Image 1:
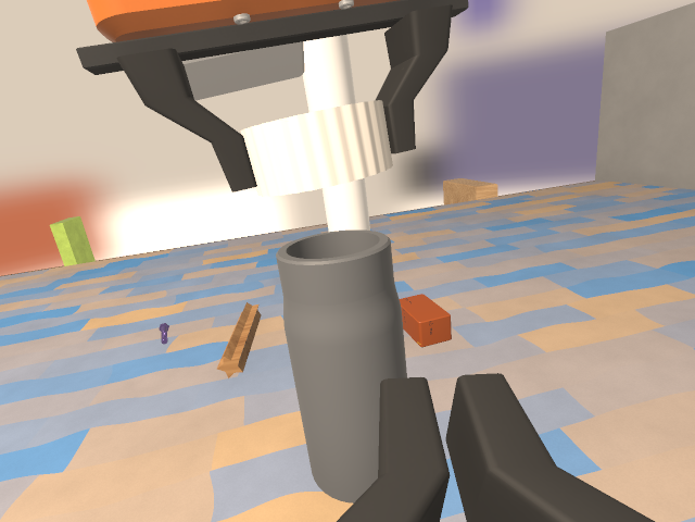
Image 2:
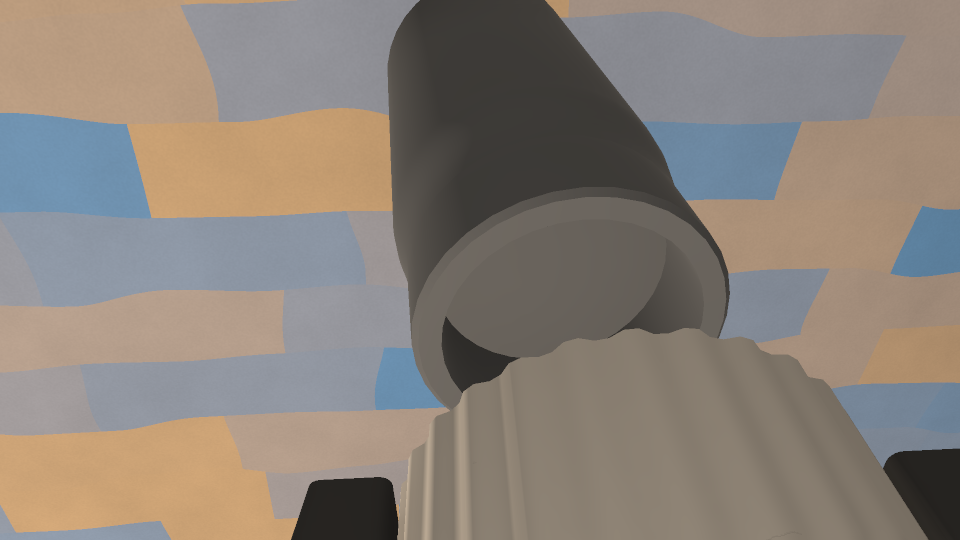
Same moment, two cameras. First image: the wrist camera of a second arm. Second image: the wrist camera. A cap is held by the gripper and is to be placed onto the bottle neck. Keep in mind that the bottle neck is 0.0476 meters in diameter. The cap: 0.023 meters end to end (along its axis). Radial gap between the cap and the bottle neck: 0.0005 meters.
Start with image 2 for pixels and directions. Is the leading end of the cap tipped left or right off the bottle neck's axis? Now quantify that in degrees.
right, 4.5°

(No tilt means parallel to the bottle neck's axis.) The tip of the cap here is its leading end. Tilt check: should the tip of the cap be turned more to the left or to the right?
left

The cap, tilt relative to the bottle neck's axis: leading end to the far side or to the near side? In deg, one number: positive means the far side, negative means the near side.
+2.0

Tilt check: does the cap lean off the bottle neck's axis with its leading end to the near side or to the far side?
far side

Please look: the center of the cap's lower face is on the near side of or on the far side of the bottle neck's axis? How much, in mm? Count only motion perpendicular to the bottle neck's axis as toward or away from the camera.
far side, 2.9 mm

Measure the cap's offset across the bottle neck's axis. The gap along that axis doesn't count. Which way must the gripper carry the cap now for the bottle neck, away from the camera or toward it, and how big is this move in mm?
Toward the camera, 2.9 mm.
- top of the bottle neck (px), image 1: [332, 243]
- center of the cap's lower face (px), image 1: [325, 179]
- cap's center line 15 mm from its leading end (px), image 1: [316, 139]
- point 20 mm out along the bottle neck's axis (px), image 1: [326, 195]
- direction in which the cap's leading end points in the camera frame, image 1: [0.20, 0.93, 0.32]
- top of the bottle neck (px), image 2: [574, 333]
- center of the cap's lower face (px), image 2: [624, 500]
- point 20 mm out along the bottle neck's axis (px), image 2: [611, 438]
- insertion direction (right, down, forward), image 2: [-0.12, -0.57, 0.81]
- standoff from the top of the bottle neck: 26.7 mm
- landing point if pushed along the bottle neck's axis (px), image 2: [572, 349]
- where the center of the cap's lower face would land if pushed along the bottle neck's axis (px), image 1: [334, 245]

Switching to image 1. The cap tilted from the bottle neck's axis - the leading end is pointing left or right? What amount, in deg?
right, 4.8°

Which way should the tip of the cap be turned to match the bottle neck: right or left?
Left
